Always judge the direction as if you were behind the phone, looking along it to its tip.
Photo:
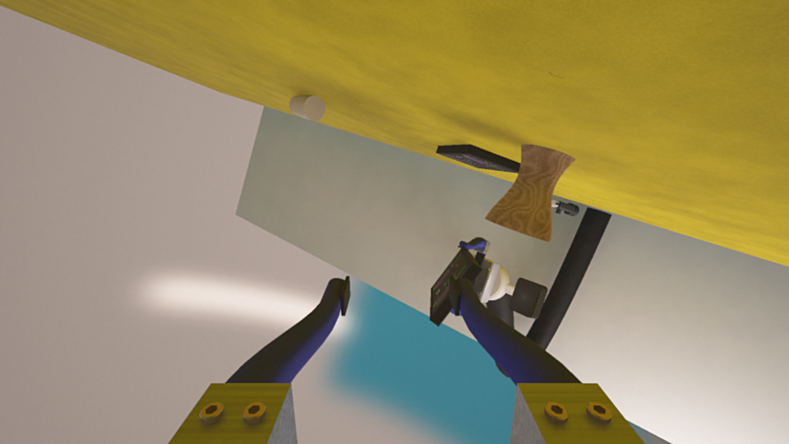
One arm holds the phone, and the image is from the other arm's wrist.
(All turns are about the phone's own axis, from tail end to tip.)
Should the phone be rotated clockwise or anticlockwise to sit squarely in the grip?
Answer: Clockwise
